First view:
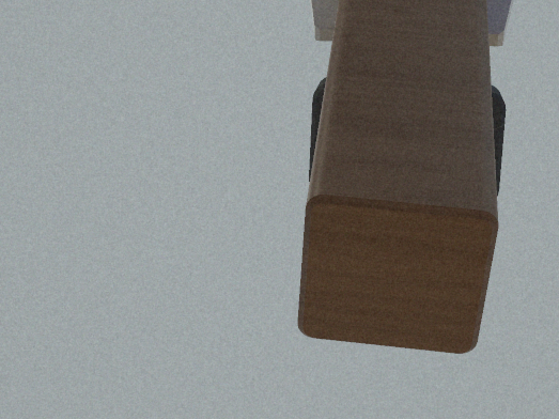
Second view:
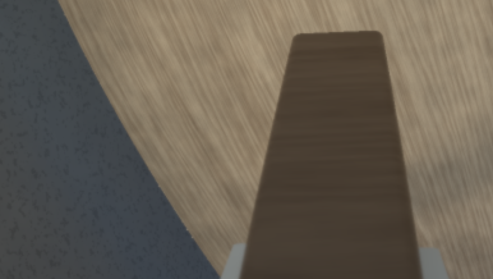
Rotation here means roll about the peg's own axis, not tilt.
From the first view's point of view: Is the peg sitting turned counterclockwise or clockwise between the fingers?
Clockwise
